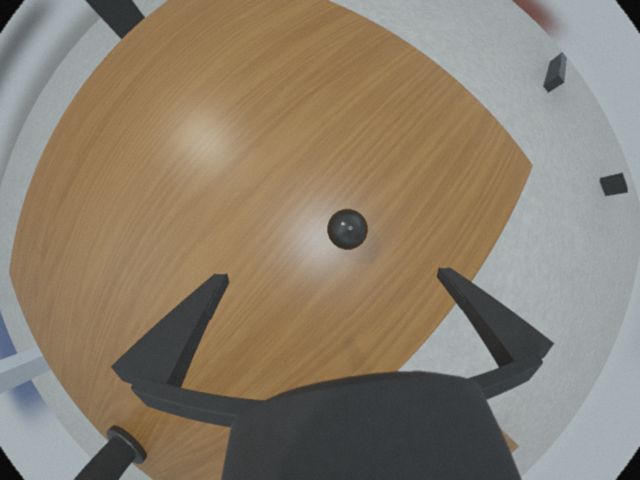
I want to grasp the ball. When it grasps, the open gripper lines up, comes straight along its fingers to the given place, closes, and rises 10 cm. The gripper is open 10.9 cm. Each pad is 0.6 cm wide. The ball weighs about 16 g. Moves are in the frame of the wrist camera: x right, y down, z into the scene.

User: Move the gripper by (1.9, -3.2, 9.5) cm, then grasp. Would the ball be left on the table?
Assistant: No
